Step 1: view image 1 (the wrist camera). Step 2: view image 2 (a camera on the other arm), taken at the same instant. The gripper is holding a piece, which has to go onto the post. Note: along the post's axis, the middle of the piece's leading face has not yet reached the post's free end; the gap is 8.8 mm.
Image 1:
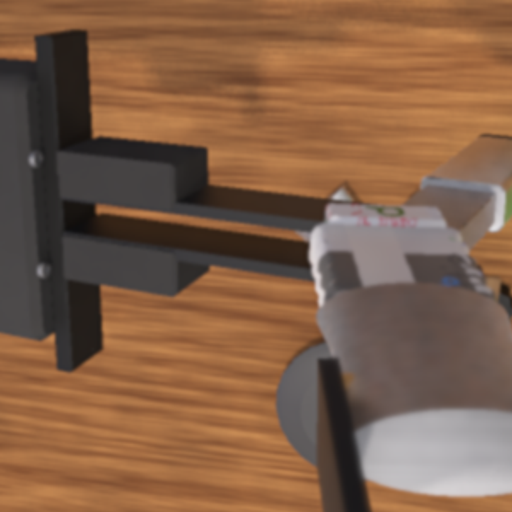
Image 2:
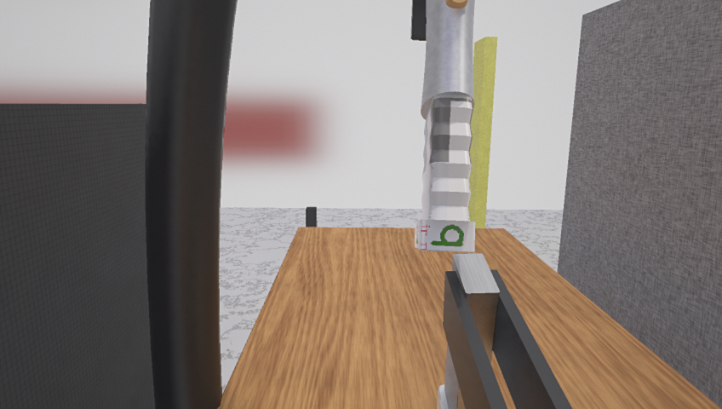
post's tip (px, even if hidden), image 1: [393, 266]
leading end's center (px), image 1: [380, 234]
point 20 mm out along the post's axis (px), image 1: [363, 292]
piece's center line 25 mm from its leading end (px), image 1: [397, 279]
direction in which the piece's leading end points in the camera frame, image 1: [-0.04, -0.36, 0.93]
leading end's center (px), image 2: [441, 250]
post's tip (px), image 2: [474, 272]
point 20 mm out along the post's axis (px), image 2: [479, 214]
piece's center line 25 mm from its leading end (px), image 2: [444, 168]
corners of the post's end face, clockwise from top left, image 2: [452, 254], [482, 253], [500, 292], [466, 293]
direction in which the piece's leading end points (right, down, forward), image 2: [-0.04, 1.00, -0.07]
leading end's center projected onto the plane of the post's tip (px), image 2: [440, 274]
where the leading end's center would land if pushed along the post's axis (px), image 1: [392, 224]

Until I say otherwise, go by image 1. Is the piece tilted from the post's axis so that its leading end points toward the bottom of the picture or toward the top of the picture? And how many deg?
4° up

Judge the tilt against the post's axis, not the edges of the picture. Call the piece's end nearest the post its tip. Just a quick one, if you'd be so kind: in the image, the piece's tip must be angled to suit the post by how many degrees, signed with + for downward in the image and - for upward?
+4°

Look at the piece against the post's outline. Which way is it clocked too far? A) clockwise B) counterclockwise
A

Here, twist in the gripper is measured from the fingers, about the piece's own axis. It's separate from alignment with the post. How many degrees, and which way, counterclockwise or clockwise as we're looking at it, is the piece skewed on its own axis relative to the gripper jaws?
4 degrees clockwise

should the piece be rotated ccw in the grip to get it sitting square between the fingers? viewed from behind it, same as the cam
yes

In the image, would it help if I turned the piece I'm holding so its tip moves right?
Yes

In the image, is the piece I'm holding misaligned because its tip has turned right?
No

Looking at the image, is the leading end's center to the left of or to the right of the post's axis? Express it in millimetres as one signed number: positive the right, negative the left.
-0.6

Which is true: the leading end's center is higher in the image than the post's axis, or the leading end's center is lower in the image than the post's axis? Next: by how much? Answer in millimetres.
10.9 mm higher

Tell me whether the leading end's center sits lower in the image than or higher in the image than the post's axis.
higher

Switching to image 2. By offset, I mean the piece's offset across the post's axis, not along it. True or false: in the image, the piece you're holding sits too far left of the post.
True

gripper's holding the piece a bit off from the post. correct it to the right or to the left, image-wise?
to the right
